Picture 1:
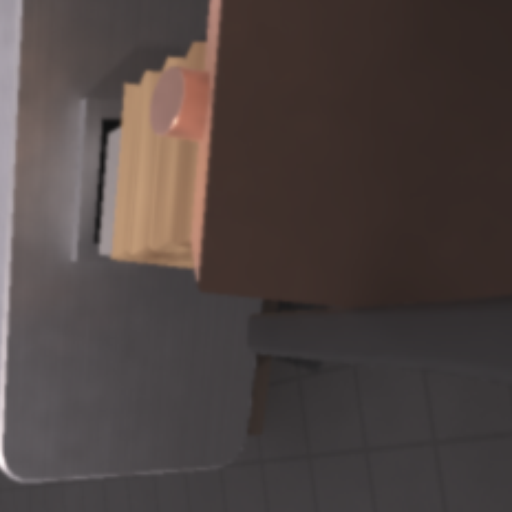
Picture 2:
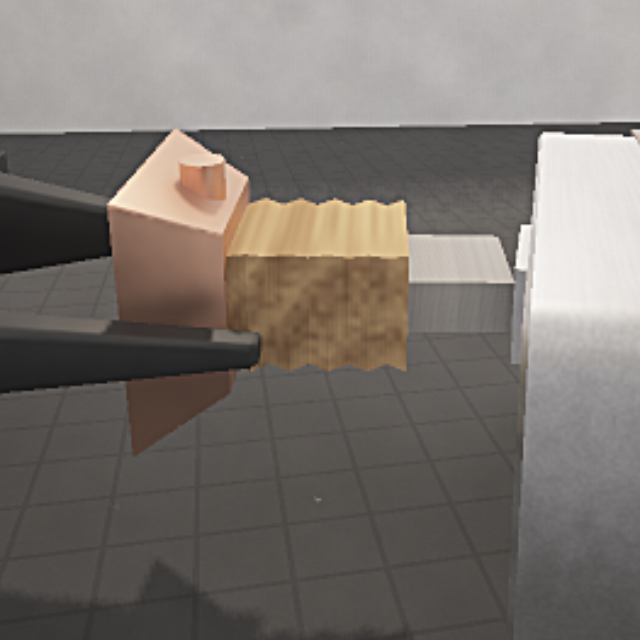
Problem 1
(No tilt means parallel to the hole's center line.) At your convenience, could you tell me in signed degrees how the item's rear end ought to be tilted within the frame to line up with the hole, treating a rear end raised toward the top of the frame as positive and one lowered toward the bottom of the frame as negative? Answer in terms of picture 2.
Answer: +3.3°
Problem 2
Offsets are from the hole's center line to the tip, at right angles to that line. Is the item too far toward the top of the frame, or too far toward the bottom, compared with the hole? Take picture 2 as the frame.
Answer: Too far toward the top
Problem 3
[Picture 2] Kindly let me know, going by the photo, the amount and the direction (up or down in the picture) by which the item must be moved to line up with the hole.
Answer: Down, 1 mm
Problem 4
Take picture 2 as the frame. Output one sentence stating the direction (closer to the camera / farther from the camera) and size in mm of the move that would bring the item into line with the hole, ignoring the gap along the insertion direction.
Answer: Move it 2 mm closer to the camera.
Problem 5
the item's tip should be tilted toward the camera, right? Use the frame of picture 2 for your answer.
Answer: yes
